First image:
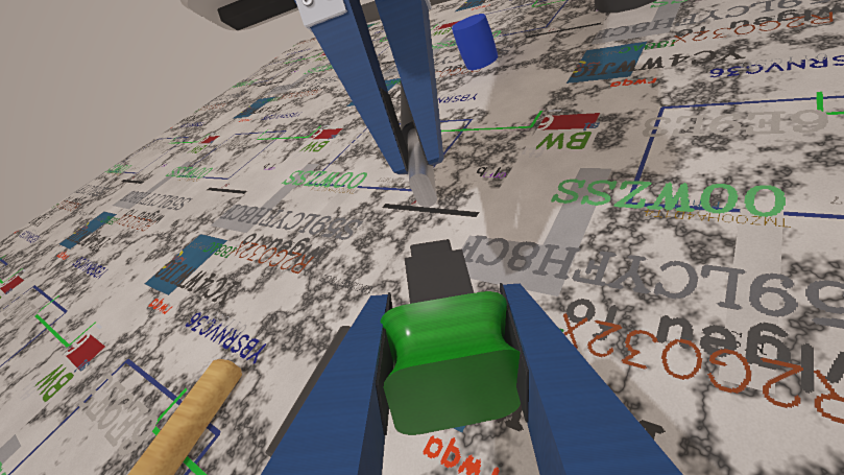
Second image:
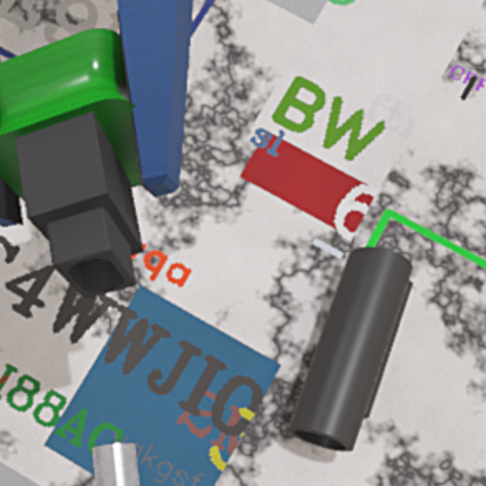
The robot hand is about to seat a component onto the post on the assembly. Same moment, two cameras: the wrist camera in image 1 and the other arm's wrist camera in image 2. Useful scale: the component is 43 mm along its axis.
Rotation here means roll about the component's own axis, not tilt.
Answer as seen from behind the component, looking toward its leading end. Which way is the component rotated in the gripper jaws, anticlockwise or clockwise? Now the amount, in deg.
0°
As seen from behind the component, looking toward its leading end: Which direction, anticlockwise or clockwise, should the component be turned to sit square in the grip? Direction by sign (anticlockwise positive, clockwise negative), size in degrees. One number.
0
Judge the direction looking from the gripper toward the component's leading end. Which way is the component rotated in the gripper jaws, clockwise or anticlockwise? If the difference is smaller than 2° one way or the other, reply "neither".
neither
